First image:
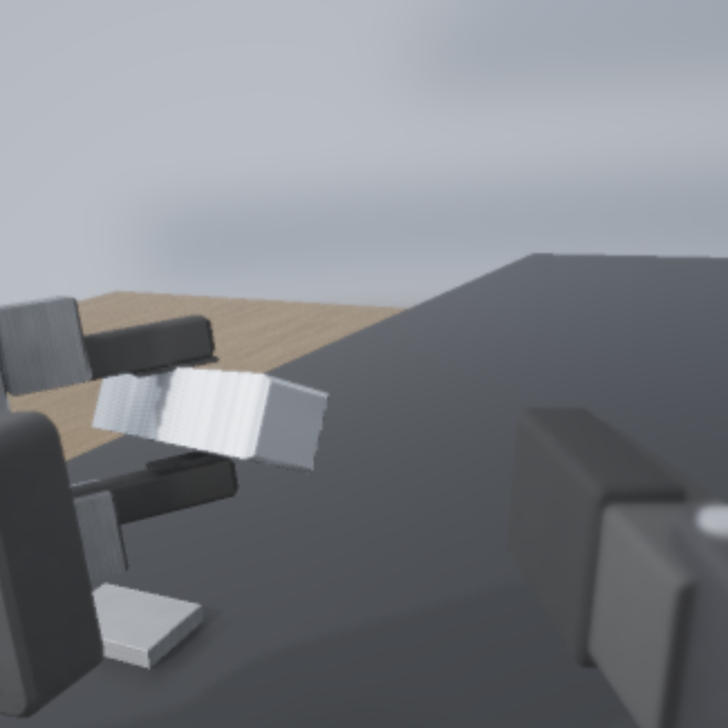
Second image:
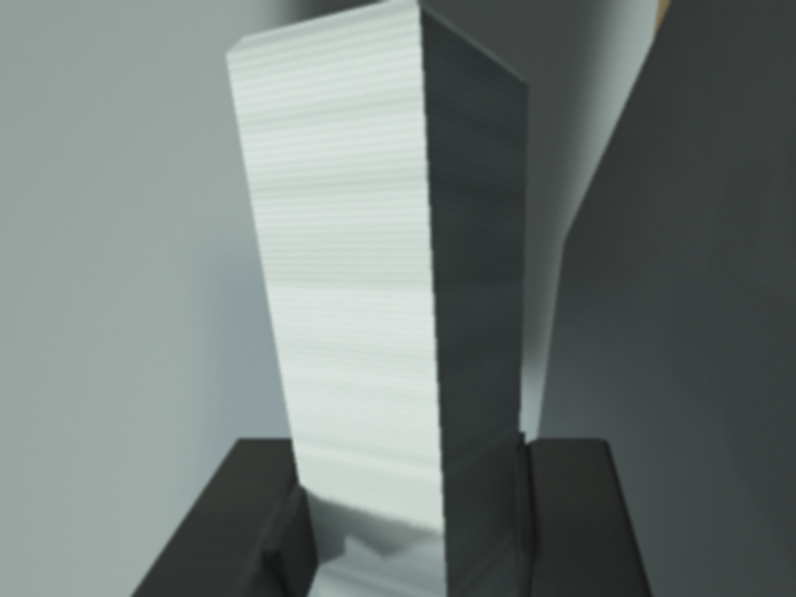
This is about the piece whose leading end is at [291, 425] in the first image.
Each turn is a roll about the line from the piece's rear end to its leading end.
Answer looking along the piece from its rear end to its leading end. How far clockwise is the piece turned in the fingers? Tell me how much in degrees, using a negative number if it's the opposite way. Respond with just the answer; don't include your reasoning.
-26.2
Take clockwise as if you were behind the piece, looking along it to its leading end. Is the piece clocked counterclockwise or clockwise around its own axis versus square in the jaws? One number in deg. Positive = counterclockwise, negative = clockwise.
26.2
